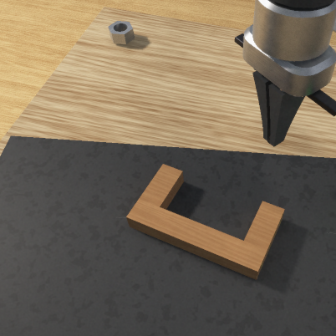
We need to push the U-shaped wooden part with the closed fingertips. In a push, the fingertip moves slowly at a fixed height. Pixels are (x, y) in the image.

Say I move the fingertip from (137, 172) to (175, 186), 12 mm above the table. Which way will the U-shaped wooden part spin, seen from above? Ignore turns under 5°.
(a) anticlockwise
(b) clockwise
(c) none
b

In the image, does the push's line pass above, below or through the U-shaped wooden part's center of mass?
Above it

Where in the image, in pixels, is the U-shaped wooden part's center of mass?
(202, 225)

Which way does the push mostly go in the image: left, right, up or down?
right
